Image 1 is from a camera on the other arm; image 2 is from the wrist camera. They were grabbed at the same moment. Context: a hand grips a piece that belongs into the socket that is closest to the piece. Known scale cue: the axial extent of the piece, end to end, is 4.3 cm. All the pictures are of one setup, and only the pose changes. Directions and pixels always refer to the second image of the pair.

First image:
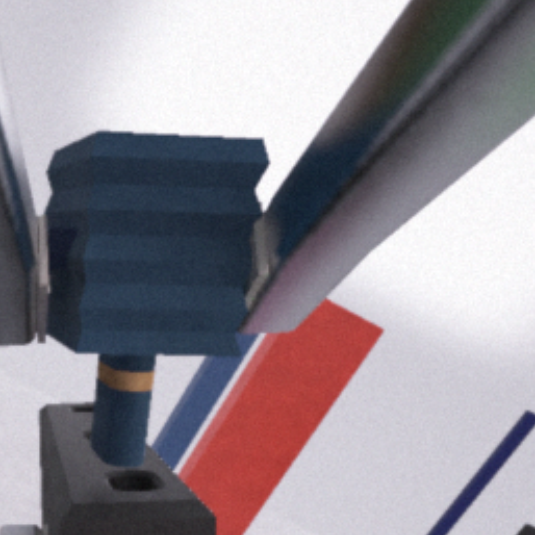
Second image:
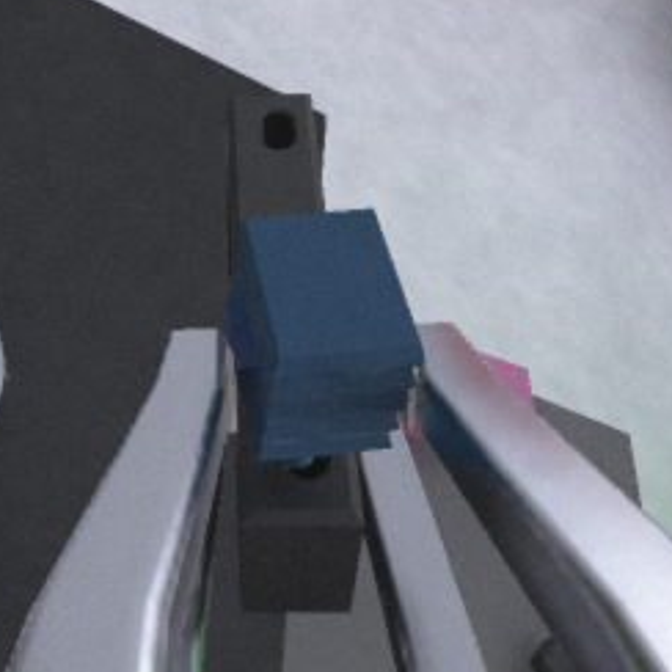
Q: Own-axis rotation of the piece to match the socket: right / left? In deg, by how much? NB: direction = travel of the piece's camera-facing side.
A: Left, 9°
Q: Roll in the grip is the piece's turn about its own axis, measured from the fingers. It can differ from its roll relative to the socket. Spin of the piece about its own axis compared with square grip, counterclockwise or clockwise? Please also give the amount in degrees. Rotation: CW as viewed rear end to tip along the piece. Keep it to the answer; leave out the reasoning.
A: Counterclockwise, 9°
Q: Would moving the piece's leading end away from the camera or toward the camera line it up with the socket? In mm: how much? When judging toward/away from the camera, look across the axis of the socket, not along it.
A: Away, 1.8 mm
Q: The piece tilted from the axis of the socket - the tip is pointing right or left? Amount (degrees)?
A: Left, 6°
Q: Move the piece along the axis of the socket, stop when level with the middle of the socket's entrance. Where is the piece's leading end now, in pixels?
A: (290, 450)

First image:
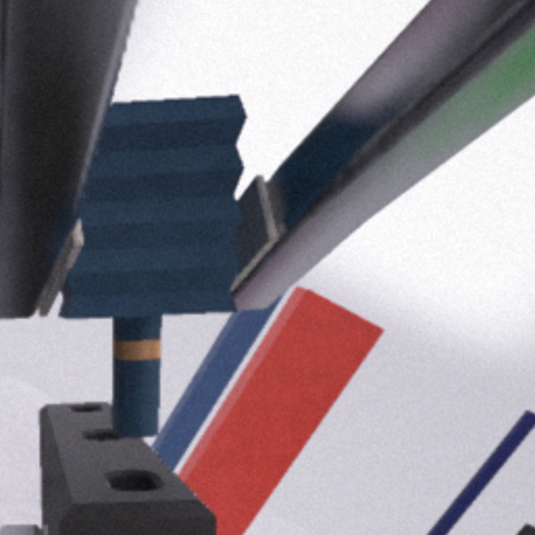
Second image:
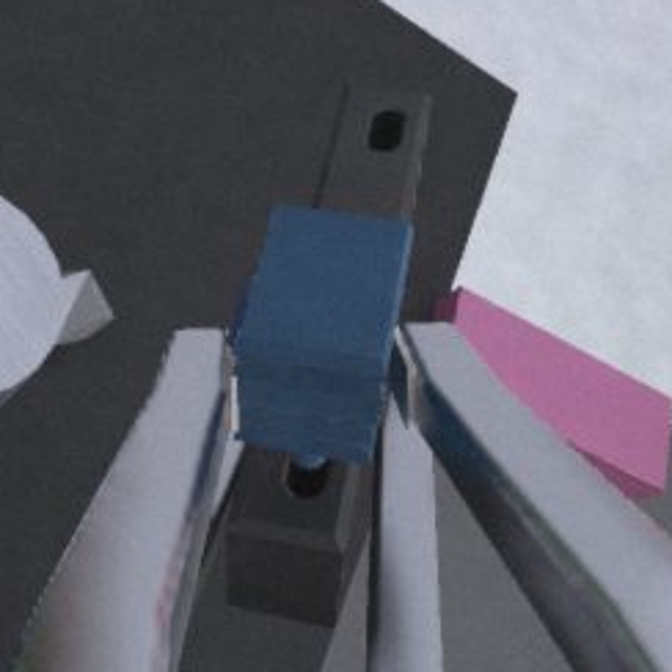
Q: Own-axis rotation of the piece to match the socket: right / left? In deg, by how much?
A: 0°
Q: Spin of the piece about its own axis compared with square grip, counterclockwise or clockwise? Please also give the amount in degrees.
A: Clockwise, 15°
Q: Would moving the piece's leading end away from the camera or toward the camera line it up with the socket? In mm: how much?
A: Toward, 0.2 mm
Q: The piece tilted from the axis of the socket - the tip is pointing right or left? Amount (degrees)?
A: 0°
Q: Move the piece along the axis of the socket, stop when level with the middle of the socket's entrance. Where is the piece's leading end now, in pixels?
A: (310, 460)
